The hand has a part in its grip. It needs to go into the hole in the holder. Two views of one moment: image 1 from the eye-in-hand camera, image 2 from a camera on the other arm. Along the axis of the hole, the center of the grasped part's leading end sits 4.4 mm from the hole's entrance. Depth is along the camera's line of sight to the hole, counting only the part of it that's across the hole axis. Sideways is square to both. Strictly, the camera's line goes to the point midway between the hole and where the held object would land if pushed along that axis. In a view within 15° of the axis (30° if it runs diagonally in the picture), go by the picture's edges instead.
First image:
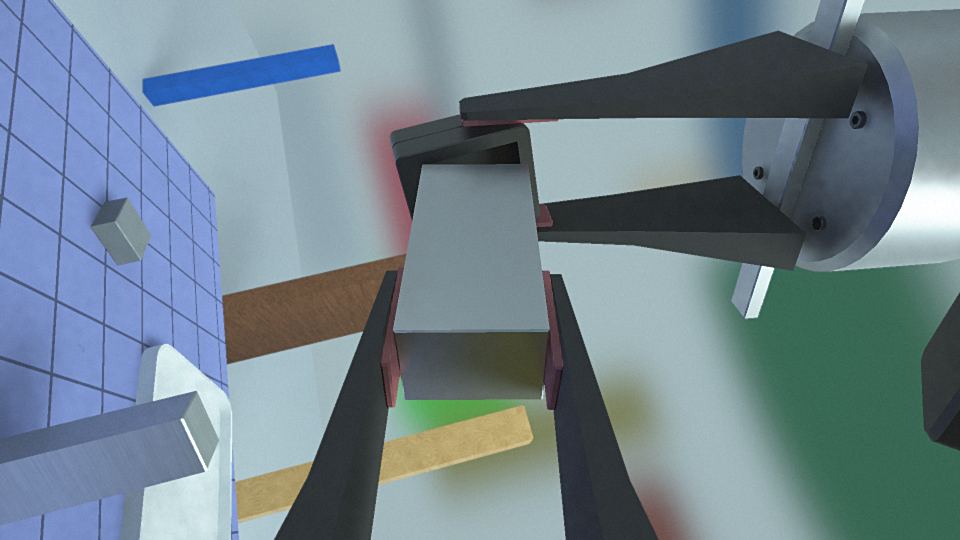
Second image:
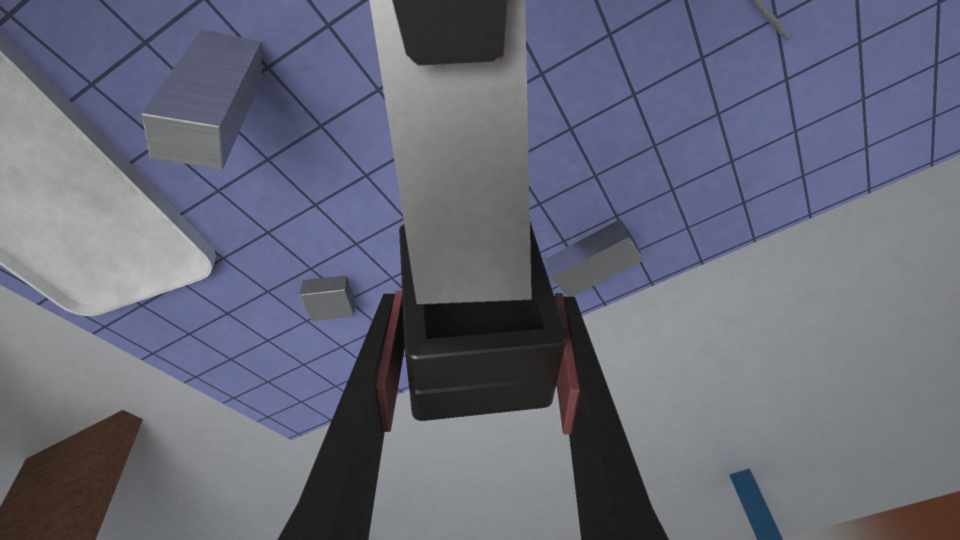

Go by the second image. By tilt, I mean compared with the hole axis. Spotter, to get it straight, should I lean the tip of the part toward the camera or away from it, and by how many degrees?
Away from the camera, 12.7°
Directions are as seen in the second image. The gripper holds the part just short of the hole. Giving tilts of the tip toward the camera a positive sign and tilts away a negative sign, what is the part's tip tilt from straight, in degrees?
+12.7°
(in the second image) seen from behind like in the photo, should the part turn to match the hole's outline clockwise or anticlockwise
anticlockwise
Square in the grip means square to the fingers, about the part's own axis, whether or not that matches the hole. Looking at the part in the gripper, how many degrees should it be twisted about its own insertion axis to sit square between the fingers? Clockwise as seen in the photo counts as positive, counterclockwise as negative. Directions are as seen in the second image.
2.0°
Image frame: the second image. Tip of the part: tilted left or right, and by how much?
Right by 5.8°
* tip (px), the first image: [475, 196]
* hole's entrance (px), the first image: [472, 190]
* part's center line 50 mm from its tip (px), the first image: [473, 314]
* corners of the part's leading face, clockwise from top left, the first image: [422, 164], [528, 163], [525, 225], [427, 226]
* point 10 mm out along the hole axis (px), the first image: [479, 204]
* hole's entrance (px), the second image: [475, 276]
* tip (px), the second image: [476, 262]
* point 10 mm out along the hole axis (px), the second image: [476, 241]
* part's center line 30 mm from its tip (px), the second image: [464, 119]
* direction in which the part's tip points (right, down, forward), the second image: [0.06, 0.85, 0.52]
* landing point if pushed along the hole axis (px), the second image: [475, 277]
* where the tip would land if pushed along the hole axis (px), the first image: [472, 190]
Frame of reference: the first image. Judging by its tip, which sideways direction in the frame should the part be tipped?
Left
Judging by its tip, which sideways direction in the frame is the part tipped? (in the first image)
Right
